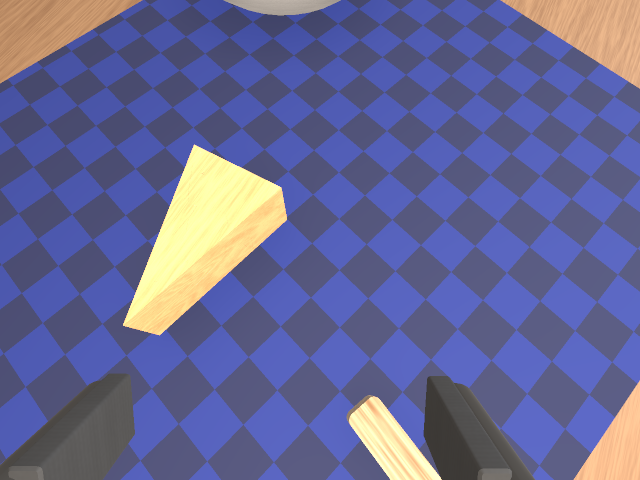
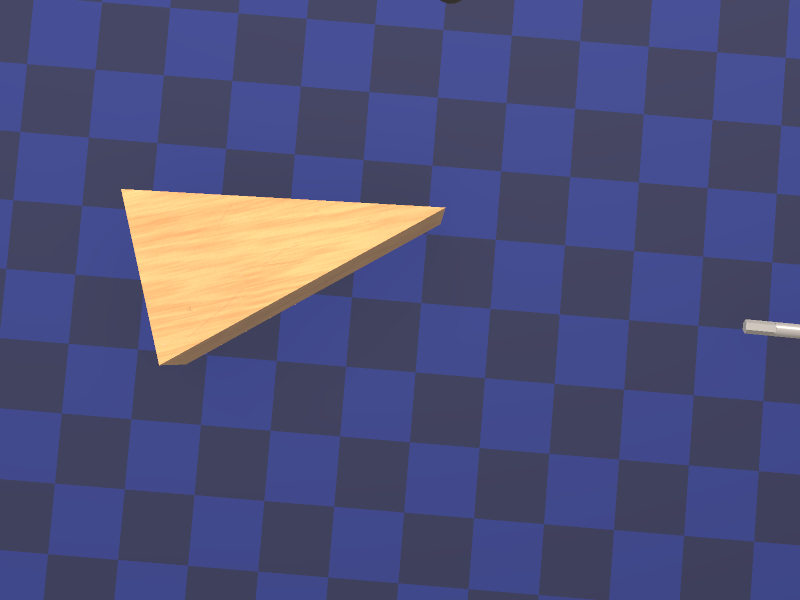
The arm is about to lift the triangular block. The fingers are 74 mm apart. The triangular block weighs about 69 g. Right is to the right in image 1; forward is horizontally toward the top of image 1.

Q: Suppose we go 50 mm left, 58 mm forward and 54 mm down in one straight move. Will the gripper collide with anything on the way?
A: No
